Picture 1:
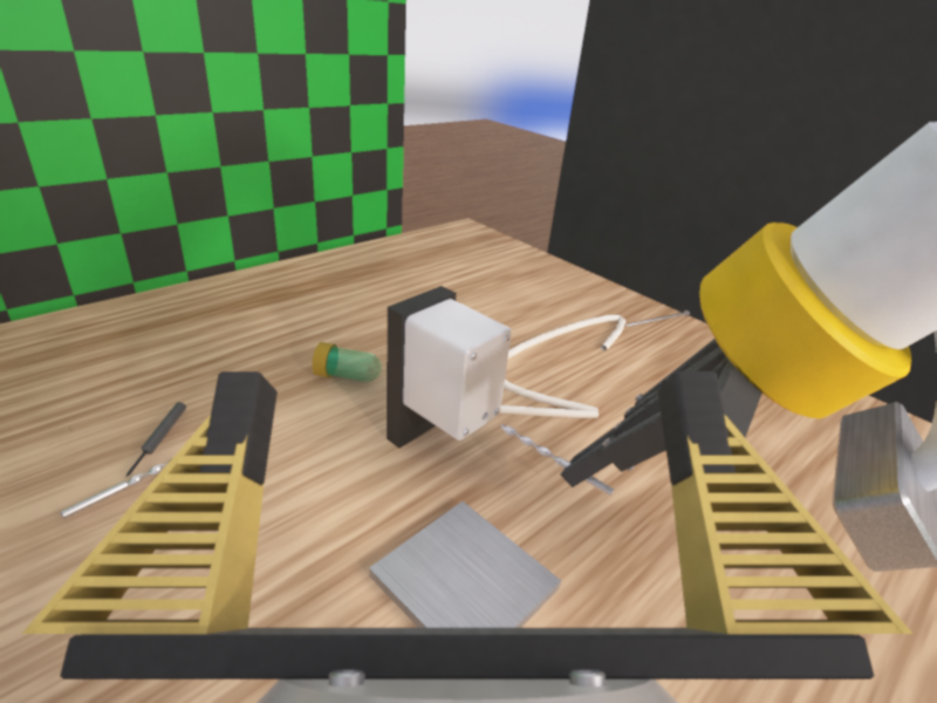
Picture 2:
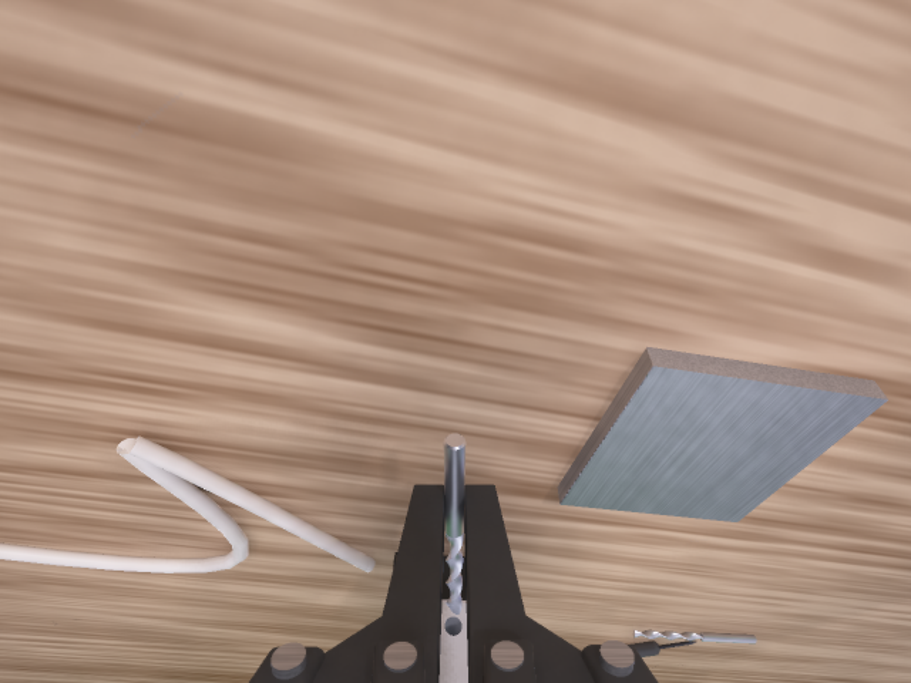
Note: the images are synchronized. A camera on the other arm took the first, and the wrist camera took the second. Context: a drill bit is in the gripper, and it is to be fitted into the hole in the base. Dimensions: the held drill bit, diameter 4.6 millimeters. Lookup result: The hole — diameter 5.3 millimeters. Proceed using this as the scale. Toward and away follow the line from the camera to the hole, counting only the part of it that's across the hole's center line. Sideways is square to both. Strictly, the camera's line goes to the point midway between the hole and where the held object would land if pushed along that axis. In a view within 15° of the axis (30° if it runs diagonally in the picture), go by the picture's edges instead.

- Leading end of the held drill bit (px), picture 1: [501, 425]
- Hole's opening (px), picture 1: [485, 415]
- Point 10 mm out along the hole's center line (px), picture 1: [498, 424]
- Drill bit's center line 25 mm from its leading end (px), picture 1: [538, 448]
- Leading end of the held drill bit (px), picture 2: [454, 608]
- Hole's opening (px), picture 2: [453, 626]
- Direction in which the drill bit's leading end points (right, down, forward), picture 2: [-0.01, 0.79, 0.61]
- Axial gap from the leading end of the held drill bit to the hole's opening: 11.7 mm
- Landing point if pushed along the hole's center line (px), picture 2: [448, 621]
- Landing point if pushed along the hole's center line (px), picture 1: [486, 416]
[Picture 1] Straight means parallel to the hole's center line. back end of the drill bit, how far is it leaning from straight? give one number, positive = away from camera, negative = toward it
+11°
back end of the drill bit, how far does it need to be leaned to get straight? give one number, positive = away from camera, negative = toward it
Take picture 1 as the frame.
-11°
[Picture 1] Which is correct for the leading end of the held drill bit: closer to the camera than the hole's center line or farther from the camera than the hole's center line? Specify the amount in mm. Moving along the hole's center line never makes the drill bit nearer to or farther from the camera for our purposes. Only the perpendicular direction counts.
1.9 mm farther
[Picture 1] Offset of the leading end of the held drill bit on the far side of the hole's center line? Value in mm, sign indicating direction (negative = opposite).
1.9
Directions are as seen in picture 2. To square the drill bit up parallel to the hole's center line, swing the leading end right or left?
Left
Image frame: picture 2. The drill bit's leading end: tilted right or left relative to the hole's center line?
Right
